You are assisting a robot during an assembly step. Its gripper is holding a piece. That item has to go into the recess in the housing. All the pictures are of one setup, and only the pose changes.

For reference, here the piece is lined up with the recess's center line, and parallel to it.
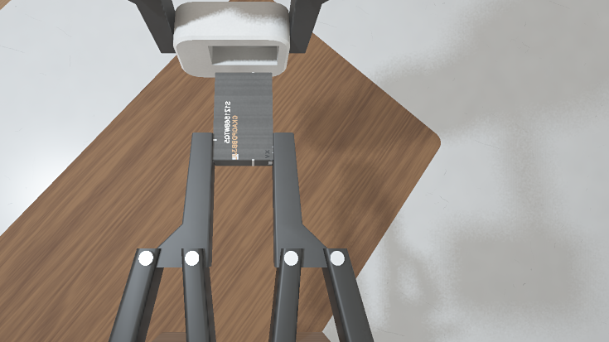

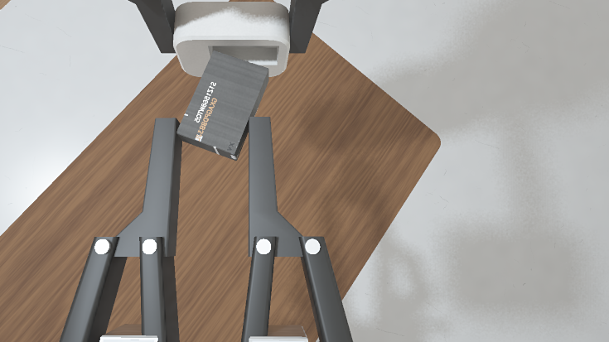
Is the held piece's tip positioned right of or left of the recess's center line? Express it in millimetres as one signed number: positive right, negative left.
-0.8
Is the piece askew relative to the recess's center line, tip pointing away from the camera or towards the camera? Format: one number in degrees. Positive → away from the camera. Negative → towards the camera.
-1.4

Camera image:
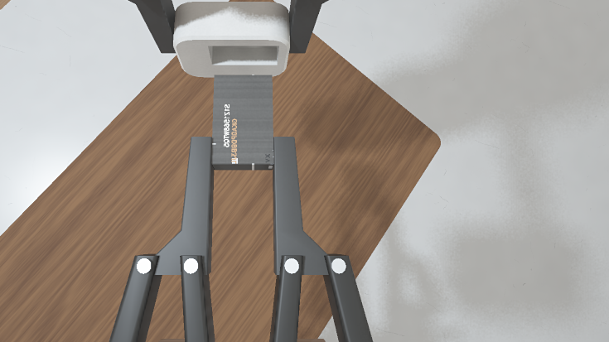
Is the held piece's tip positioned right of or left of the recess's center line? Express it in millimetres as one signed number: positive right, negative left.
-0.1
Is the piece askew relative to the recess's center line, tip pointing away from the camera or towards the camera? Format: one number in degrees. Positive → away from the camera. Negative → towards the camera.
0.0

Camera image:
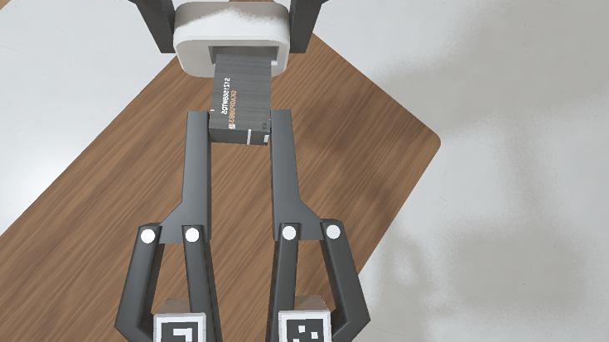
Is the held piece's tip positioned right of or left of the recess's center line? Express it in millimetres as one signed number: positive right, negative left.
-0.2
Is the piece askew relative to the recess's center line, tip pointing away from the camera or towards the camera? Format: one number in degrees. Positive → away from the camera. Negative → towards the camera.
13.4

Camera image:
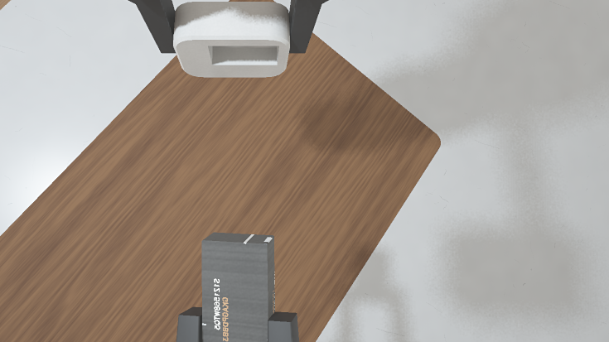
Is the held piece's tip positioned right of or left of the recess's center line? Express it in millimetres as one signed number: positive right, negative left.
-1.4
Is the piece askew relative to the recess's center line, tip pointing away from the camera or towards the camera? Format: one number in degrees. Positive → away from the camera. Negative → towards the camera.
-15.9

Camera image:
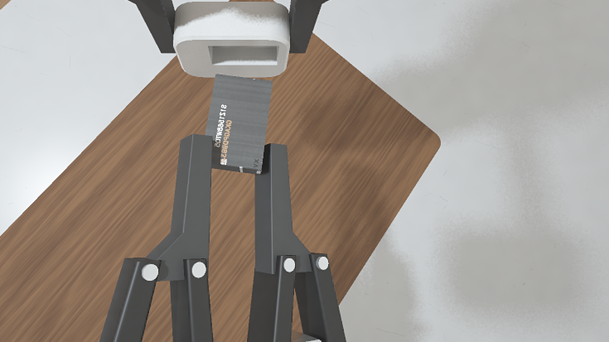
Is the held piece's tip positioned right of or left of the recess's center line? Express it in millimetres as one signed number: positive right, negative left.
0.2
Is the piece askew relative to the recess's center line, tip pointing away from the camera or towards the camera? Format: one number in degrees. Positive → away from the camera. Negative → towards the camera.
-1.2
